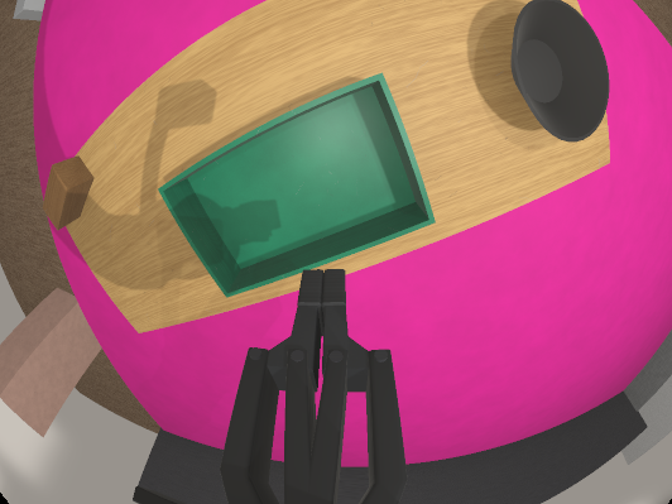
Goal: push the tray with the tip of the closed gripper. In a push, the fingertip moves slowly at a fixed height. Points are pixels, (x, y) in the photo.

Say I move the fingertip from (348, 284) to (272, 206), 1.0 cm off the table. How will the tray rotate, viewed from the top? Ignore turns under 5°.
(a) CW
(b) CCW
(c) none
a
